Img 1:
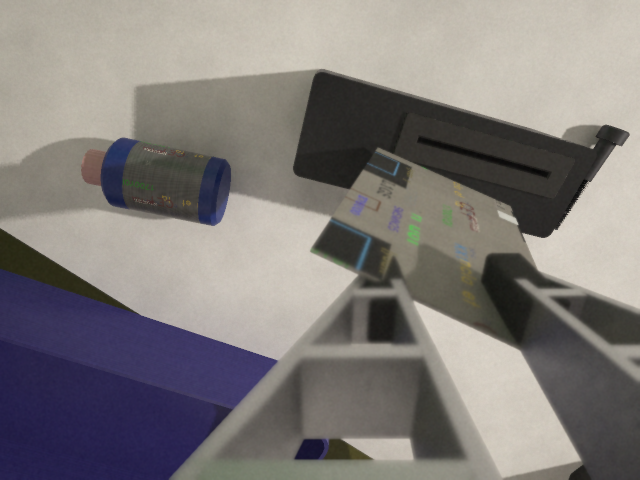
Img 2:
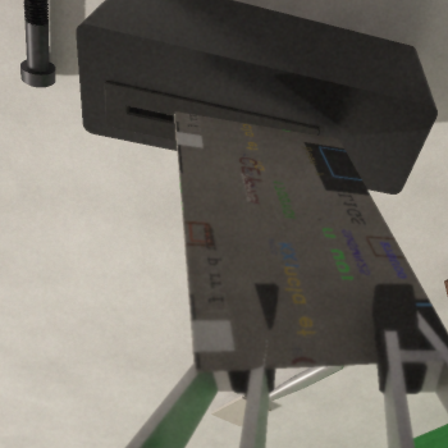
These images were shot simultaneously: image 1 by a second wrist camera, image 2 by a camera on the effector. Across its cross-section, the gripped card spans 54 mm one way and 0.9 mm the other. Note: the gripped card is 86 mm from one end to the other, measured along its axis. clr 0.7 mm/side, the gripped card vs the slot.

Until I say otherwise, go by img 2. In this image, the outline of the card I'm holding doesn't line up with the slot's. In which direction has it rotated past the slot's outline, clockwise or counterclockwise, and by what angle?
Clockwise, 6°.
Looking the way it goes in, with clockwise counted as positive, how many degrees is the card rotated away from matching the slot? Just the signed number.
+6
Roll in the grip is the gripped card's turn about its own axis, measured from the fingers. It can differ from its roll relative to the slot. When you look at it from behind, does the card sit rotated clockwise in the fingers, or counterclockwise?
clockwise
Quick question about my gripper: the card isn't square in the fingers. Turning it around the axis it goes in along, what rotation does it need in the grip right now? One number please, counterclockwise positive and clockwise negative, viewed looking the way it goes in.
20°
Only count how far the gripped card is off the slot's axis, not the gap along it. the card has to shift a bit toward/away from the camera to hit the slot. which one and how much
away, 11 mm
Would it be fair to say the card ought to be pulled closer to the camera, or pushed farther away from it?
pushed
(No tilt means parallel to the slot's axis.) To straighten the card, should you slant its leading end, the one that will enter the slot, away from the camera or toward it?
toward
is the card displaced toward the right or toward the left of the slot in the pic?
toward the right
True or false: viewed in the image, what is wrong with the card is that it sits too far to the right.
True
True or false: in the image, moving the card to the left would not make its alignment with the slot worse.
True
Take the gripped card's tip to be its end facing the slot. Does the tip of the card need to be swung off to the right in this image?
Yes.
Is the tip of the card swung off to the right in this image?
No.
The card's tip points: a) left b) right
a
